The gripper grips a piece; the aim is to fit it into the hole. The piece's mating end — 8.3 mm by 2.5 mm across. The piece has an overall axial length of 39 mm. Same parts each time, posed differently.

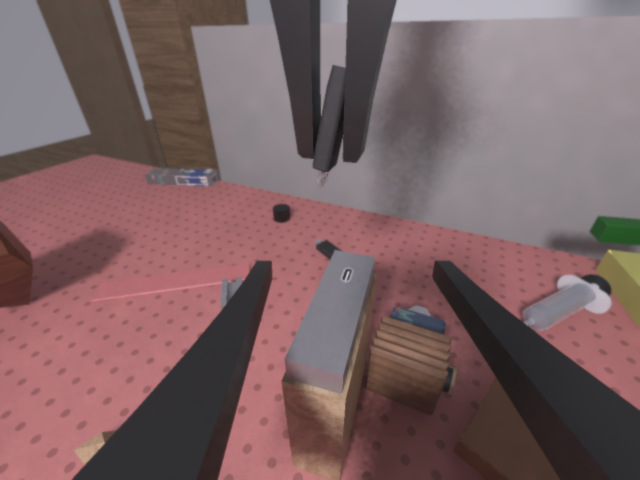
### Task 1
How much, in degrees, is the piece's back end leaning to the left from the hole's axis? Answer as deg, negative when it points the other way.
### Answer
-11

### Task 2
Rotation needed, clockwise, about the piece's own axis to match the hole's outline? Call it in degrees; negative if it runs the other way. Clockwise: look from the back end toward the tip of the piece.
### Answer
0
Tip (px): (321, 184)
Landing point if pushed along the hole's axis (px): (321, 272)
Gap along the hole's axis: 42.9 mm

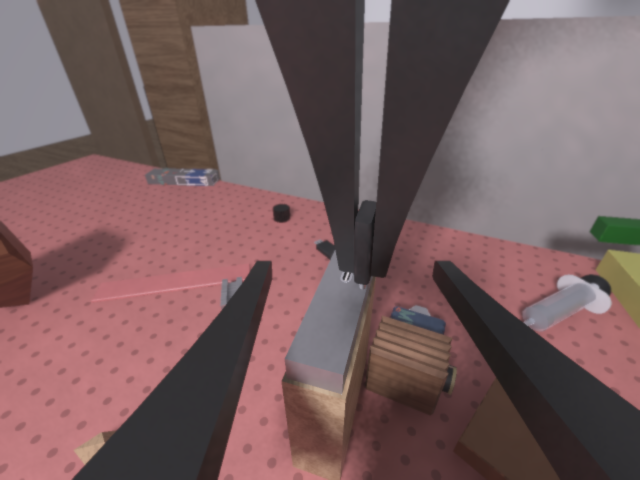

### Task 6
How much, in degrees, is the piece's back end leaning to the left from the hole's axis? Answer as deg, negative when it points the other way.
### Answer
2

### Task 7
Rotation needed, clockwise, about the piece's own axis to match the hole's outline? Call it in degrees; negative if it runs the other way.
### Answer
-1
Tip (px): (364, 282)
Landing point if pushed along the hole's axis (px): (363, 283)
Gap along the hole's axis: 0.9 mm

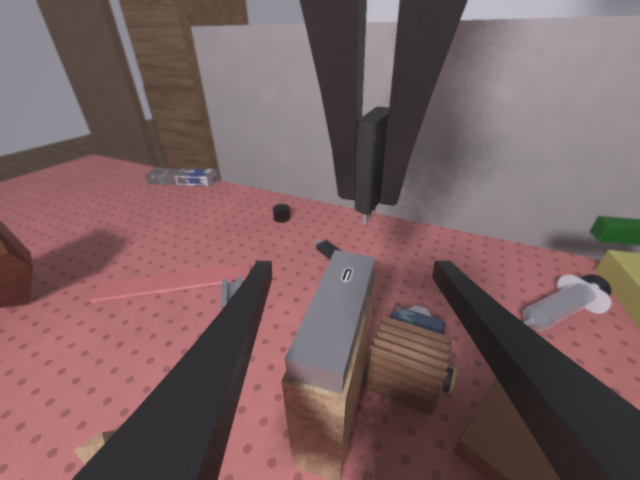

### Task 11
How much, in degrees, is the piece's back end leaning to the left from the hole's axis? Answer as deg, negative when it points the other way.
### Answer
1

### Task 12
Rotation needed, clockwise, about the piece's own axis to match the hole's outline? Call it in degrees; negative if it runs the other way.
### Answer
-17
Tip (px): (368, 217)
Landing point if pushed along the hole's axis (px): (363, 281)
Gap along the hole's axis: 31.7 mm

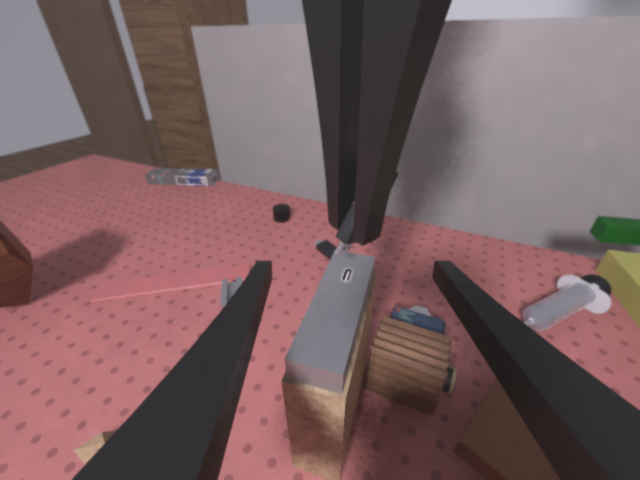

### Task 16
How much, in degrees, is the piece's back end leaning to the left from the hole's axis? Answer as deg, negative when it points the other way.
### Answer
-25

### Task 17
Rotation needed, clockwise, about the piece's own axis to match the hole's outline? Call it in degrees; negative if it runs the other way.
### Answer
-25
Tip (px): (340, 253)
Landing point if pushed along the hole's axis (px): (339, 277)
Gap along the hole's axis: 13.1 mm
